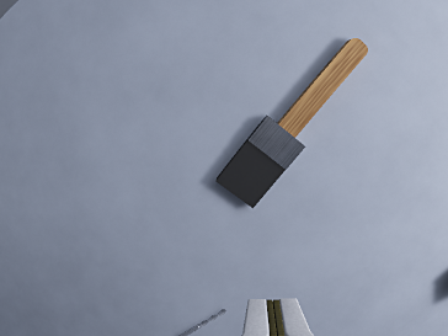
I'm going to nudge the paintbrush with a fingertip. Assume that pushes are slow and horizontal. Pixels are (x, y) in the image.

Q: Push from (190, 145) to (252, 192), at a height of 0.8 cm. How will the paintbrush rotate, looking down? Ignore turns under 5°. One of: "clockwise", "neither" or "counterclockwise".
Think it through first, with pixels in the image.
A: In the image, it goes mostly right.
The center of mass is at (286, 129).
The push's line passes below the center of mass.
Pushing right, below the center of mass, turns it counterclockwise.
Answer: counterclockwise
